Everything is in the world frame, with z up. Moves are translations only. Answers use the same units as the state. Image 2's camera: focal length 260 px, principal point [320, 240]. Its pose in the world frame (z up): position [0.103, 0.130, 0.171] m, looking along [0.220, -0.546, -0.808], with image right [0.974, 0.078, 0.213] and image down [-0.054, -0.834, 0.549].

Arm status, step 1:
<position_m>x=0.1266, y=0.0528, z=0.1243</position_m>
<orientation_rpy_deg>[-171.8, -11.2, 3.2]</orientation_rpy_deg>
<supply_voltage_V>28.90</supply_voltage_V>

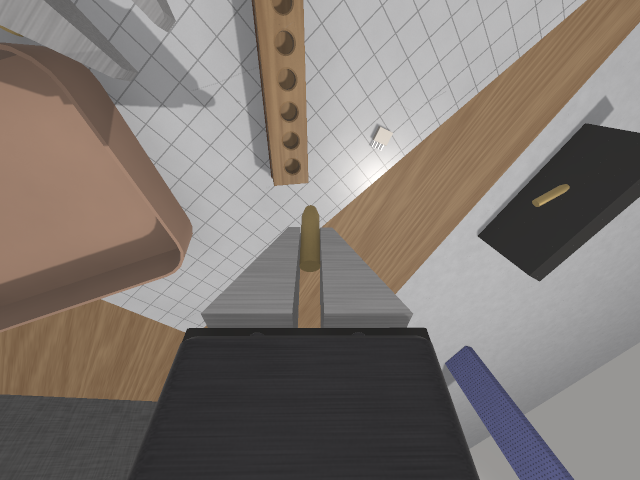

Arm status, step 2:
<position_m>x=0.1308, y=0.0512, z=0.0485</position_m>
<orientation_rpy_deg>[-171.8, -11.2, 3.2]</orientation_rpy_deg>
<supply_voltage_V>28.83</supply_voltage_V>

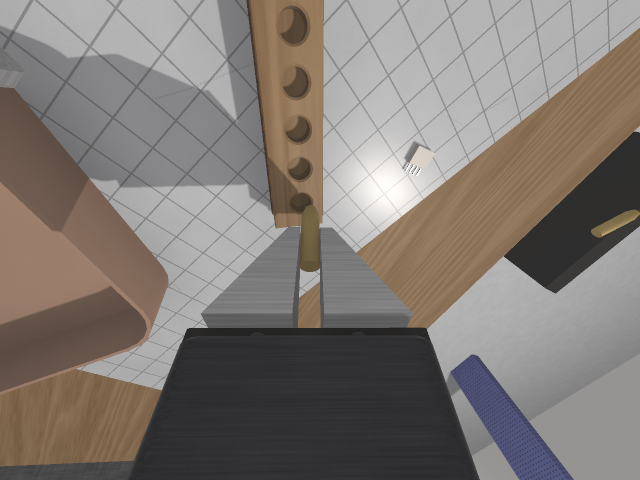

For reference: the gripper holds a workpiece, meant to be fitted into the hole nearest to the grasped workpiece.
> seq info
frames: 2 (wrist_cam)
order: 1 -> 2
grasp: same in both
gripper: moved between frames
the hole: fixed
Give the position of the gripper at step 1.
x=0.1266, y=0.0528, z=0.1243
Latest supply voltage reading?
28.83 V
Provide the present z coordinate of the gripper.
0.0485 m
